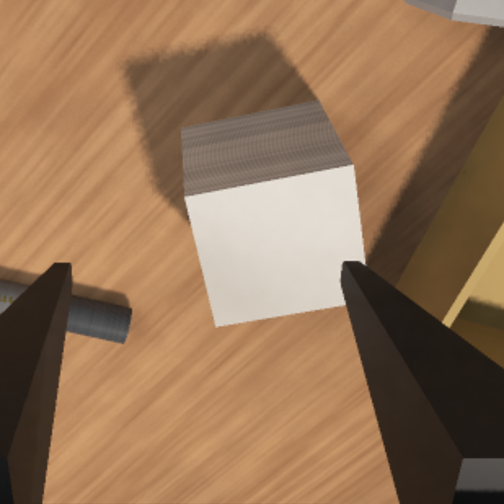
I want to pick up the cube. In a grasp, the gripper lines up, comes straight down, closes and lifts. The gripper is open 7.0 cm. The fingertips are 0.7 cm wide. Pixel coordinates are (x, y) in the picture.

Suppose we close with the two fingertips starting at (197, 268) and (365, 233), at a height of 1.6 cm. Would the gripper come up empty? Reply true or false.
false
